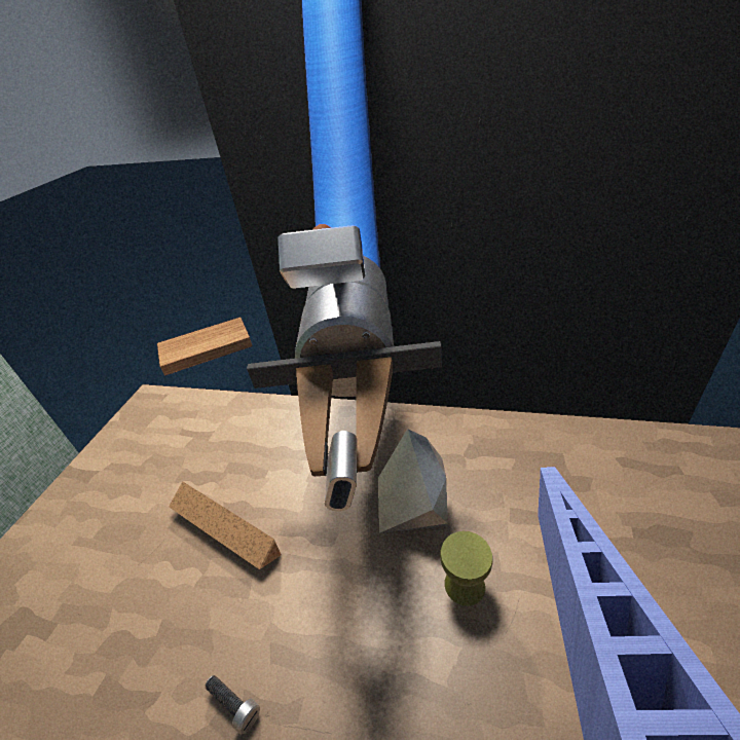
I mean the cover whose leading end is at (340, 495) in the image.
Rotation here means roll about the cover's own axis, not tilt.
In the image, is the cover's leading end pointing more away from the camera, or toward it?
Toward

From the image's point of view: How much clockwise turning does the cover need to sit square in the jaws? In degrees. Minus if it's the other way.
-19
